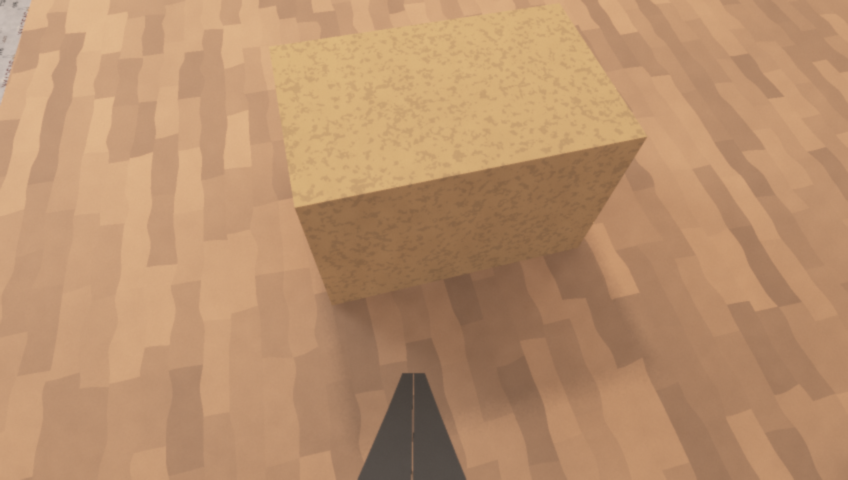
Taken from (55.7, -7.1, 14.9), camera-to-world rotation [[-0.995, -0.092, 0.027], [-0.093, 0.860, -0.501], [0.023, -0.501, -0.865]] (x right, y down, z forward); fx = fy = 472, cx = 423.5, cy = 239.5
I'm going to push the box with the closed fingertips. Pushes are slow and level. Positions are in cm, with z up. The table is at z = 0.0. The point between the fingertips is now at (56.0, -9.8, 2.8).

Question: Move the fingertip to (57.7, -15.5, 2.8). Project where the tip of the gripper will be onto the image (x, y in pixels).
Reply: (376, 195)

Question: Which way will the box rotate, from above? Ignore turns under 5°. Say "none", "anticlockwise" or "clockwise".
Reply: clockwise

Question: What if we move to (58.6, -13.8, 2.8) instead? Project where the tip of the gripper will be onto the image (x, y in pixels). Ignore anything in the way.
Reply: (337, 240)

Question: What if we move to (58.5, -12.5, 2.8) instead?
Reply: (333, 281)

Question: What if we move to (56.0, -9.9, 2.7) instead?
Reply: (411, 383)

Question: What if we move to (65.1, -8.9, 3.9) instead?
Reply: (6, 374)
